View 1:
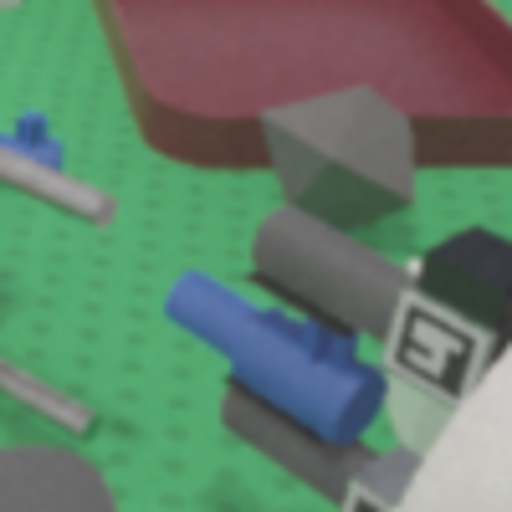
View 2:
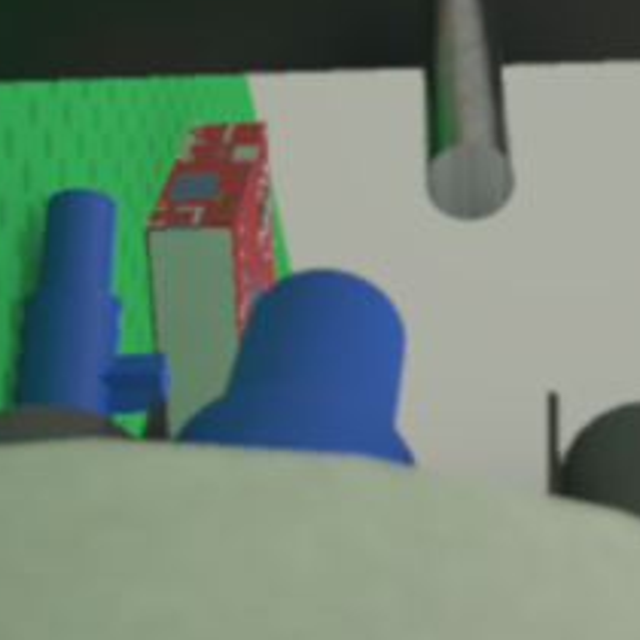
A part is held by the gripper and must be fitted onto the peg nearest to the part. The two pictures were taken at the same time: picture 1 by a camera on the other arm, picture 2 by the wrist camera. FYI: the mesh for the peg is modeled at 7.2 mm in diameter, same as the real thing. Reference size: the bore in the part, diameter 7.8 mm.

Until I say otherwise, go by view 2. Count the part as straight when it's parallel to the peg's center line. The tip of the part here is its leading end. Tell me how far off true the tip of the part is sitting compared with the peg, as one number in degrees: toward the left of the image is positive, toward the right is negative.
-4.0°
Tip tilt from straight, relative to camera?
5.8° away from the camera.
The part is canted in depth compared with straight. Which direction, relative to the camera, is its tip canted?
Away from the camera
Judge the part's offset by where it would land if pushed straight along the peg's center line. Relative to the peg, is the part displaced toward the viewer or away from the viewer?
Away from the viewer
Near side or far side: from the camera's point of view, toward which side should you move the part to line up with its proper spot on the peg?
Near side
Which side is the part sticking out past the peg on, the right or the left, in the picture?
left
